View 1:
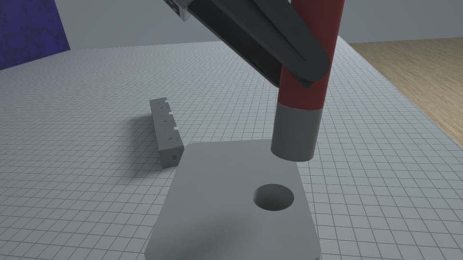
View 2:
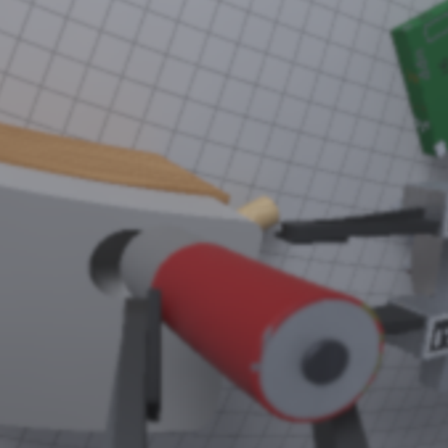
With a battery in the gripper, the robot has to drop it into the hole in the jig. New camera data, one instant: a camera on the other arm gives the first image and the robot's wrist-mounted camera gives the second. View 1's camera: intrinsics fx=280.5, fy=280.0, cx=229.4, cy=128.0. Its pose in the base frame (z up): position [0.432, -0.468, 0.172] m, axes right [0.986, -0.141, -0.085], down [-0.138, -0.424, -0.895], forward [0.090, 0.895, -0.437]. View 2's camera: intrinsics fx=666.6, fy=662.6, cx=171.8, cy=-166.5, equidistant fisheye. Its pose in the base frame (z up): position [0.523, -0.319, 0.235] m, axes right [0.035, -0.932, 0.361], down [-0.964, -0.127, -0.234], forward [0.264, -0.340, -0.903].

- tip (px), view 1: [291, 152]
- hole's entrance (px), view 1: [273, 196]
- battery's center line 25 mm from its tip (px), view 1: [301, 96]
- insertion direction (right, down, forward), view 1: [0.09, 0.90, 0.44]
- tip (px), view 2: [163, 265]
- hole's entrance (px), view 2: [127, 264]
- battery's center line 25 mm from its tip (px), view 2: [206, 293]
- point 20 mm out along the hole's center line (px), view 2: [156, 296]
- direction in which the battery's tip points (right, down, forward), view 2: [-0.30, 0.40, 0.87]
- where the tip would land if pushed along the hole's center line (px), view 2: [129, 232]
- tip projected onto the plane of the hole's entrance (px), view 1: [291, 194]
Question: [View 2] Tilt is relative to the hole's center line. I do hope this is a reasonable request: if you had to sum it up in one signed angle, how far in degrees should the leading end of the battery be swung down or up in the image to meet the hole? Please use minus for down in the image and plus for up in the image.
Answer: +10°
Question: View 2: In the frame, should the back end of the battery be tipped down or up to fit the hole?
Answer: down
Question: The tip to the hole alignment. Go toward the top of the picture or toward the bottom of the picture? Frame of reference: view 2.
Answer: down
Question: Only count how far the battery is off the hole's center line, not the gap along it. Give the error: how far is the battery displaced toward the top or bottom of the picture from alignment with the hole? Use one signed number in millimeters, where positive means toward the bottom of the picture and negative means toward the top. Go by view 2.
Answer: -8.5 mm
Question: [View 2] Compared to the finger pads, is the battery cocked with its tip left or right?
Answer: left
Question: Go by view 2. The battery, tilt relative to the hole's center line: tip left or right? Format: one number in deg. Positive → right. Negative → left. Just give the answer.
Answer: +3
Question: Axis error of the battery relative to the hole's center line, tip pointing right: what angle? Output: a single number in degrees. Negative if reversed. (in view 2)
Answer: +3
